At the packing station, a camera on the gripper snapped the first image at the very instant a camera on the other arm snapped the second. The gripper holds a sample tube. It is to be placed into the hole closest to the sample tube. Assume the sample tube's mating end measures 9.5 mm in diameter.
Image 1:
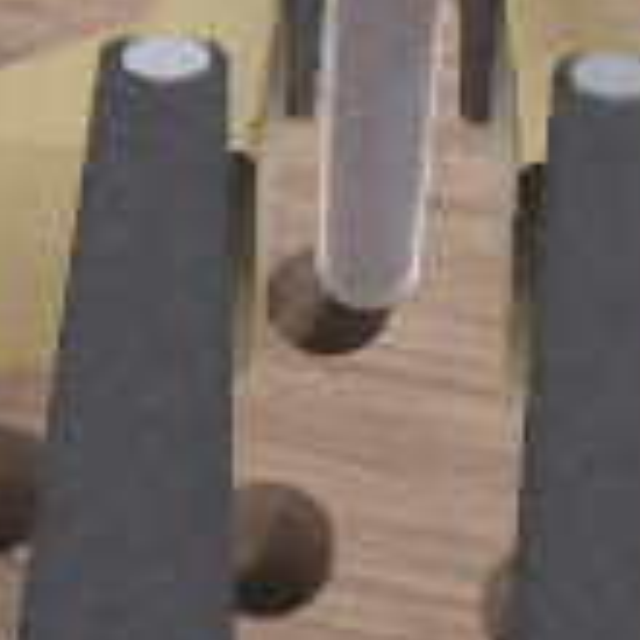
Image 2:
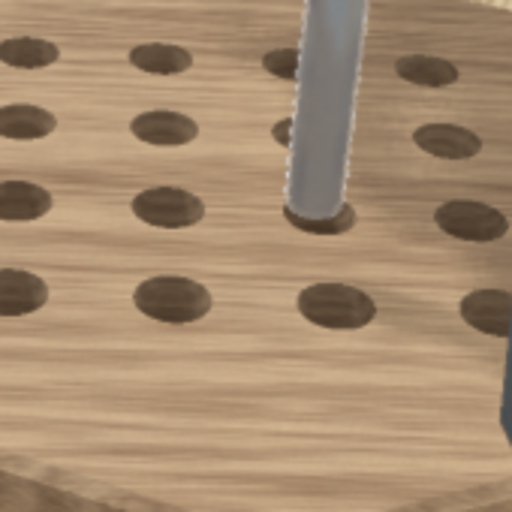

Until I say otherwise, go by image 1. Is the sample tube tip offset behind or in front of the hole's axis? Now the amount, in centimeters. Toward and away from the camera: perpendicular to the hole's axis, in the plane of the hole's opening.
in front, 0.66 cm
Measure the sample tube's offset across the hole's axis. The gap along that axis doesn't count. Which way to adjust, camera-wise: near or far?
Far.
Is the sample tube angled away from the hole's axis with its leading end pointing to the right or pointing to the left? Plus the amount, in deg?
left, 1 degree
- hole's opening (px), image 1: [329, 298]
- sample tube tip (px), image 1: [367, 268]
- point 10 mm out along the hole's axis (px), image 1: [329, 241]
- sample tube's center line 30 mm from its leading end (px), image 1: [381, 67]
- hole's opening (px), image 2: [336, 305]
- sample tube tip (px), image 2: [313, 204]
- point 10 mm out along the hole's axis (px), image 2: [343, 255]
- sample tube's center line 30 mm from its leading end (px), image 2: [332, 39]
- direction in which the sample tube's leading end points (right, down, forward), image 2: [-0.03, 0.84, 0.55]
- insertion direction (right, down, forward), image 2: [-0.05, 0.84, 0.54]
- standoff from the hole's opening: 1.57 cm
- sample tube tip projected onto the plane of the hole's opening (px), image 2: [302, 283]
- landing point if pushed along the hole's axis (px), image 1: [364, 358]
